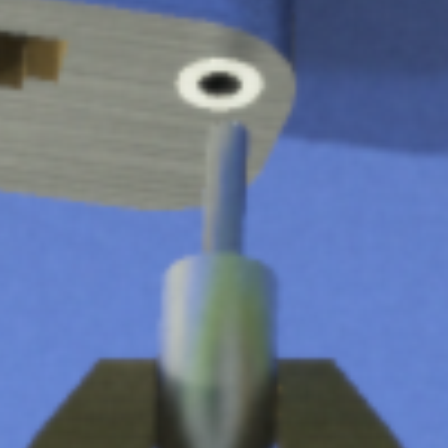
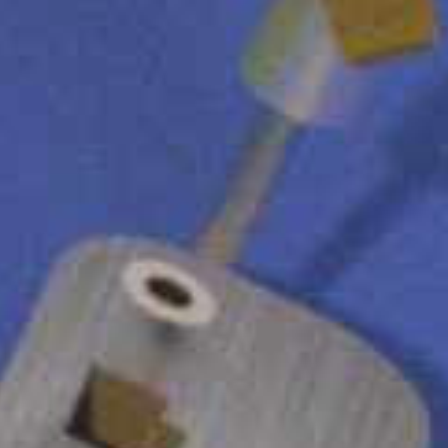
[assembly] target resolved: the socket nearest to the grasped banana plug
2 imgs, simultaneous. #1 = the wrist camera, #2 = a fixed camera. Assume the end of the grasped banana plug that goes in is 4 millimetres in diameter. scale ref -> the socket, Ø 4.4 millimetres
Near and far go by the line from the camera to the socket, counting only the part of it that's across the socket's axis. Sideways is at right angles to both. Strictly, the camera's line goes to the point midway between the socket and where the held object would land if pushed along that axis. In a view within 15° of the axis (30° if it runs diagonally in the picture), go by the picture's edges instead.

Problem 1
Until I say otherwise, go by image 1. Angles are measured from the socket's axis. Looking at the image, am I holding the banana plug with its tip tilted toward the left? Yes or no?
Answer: No
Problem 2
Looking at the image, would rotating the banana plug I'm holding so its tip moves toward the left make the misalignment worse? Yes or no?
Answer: No
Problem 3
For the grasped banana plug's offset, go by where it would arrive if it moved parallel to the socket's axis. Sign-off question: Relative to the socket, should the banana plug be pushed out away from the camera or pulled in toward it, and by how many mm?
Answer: In toward the camera, 2 mm
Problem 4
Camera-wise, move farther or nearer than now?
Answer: Nearer
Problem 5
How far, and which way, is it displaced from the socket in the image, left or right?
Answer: 1 mm right
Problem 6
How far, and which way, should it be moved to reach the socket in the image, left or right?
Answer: 1 mm left
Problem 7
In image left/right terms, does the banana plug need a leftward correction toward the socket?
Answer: Yes
